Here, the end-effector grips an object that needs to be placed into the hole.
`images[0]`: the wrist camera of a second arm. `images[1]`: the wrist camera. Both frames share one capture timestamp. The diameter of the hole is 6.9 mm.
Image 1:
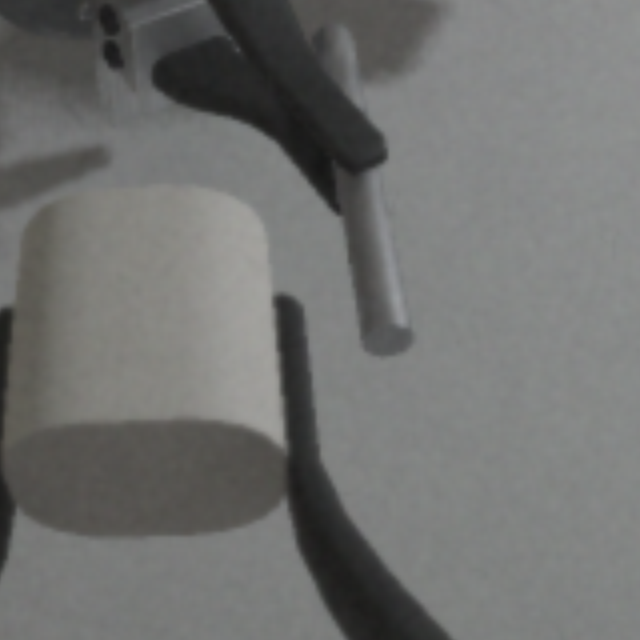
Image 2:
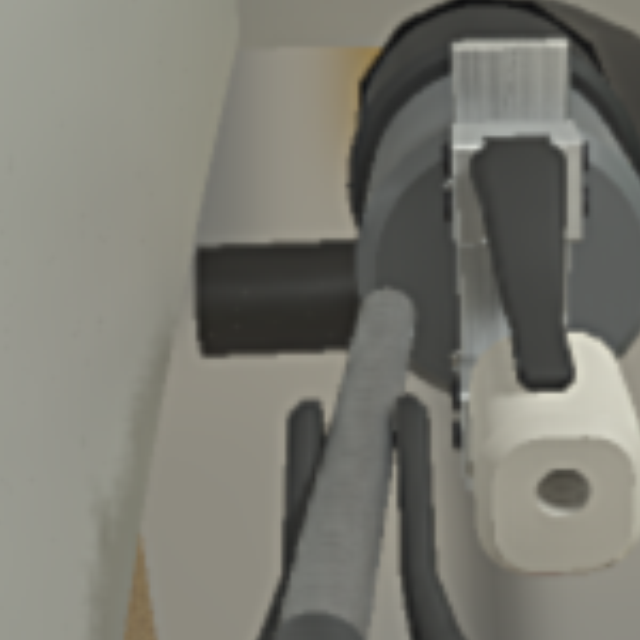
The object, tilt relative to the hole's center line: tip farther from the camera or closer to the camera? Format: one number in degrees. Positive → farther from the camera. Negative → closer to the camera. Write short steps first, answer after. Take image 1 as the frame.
Tip at [388, 341]
50 mm back along its center line: [338, 73]
If it were straight, that would be at [338, 62]
The difference has a component of 10.4 px farther from the camera
At about 5.07 px/mm, that's 10.4 / 5.07 = 2.1 mm
Its back end leans asin(2.1 / 50) = 2° that way, so its tip points closer to the camera
Answer: -2
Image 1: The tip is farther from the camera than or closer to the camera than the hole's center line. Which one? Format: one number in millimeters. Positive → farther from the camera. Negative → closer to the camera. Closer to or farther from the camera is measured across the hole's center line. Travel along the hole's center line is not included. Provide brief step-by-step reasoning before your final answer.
Image 1: tip at [388, 341], hole at [165, 247]
Image 2: tip at [387, 314], hole at [563, 492]
Let g be the gap along the axis, d the offset away from image 1's camera, and s the offset to the right in image 1
s ≈ 22.9 mm
In image 1 it looks -11.3 mm out along the axis: 0.77 g - 0.64 d + 0.09 s = -11.3
In image 2 it looks -15.5 mm across the axis (right is positive): -0.97 d + 0.26 s = -15.5
Solving: g = 1.0 mm, d = 22.1 mm
Answer: 22.1
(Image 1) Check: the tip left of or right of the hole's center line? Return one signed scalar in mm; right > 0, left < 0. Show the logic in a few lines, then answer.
Tip at [388, 341], hole at [165, 247]
Gap along the axis ≈ 0.9 mm
Pushed straight in, it lands at [389, 347]
Its miss has a component of 211.9 px right
Scale that way ≈ 9.27 px/mm
Offset = 211.9 / 9.27 = 22.9 mm
Answer: 22.9
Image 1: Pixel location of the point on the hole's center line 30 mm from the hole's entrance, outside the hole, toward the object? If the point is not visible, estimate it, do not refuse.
[164, 55]
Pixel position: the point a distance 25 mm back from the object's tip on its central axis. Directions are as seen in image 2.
[366, 418]
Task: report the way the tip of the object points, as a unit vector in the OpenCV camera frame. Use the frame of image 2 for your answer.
[0.01, -0.40, 0.91]
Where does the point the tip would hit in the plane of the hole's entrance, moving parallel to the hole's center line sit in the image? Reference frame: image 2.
[388, 311]
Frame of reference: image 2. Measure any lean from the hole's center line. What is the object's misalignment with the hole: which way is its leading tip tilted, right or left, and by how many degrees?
Right, 2 degrees
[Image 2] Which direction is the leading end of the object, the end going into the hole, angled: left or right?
right
